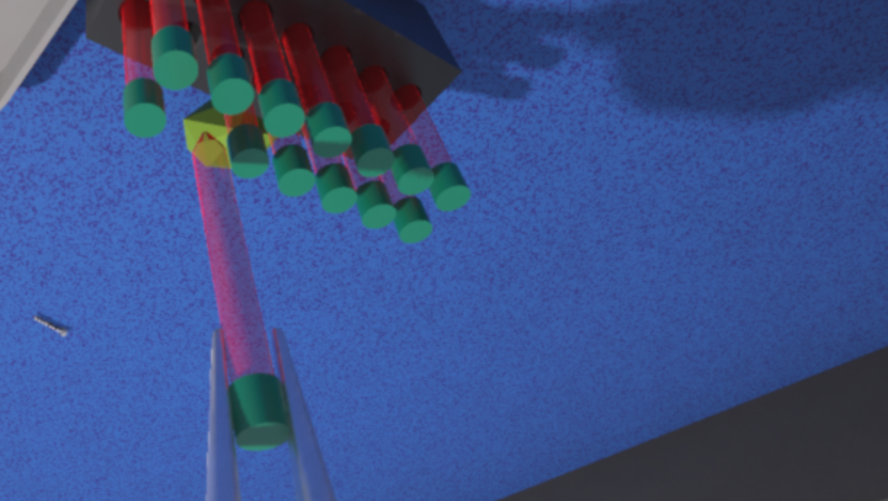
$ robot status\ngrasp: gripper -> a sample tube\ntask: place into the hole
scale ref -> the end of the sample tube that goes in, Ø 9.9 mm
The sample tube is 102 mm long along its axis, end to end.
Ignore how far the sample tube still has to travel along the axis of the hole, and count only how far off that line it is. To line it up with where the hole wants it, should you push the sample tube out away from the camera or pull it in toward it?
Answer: Pull in
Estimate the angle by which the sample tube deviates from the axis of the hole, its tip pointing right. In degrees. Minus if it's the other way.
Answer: -1
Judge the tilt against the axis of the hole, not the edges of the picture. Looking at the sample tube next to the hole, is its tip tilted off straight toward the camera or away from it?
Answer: Its tip is tilted off away from the camera.
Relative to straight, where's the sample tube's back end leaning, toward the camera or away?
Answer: It's leaning toward the camera.
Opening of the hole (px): [183, 37]
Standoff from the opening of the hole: 50 mm
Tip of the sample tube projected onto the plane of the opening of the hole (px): [190, 42]
